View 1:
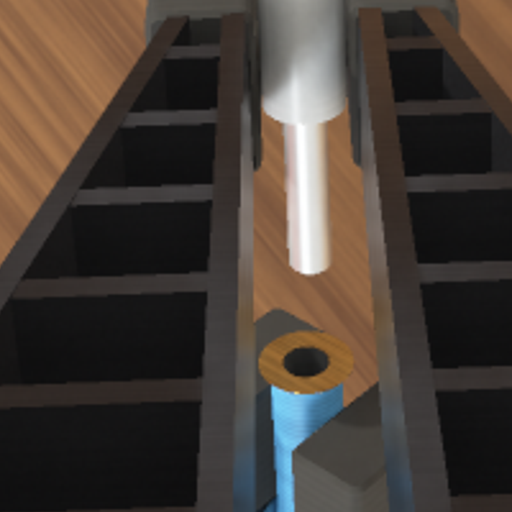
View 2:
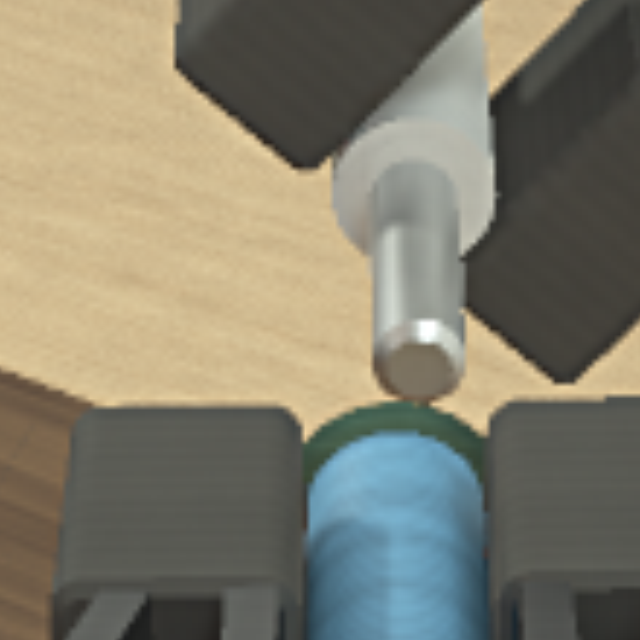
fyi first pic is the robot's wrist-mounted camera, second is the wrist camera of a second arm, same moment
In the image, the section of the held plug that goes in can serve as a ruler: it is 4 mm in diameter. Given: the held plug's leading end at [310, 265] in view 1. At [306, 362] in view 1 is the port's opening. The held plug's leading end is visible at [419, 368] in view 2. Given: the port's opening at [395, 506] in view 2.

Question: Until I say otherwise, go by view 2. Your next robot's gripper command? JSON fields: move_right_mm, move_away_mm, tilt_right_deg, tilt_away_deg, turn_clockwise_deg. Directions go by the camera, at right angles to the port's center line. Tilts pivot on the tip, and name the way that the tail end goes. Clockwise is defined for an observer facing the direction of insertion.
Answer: {"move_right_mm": -1.1, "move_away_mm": 0.0, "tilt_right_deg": 0, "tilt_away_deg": 0, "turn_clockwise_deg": 0}
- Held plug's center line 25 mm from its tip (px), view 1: [301, 33]
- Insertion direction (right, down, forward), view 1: [0.03, 0.88, 0.47]
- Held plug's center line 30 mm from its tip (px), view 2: [410, 93]
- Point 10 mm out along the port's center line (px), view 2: [393, 392]
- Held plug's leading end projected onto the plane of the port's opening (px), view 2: [424, 504]
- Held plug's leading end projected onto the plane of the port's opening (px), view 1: [314, 367]
